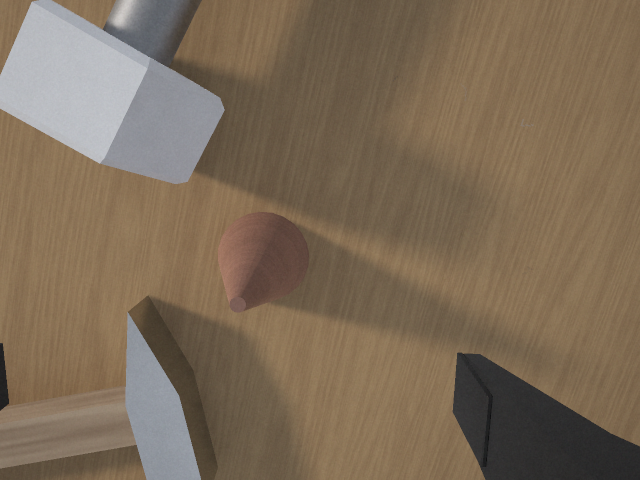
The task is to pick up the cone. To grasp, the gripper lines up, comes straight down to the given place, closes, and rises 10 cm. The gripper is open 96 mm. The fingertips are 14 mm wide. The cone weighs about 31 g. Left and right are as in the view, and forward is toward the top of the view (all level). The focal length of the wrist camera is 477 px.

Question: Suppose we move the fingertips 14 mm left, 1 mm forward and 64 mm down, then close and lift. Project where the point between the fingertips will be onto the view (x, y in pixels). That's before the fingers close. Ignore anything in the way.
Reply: [224, 289]

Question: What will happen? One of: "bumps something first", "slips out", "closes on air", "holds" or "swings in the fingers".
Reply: holds

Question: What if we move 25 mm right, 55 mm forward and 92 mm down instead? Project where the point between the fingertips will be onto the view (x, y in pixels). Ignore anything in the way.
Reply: [336, 132]
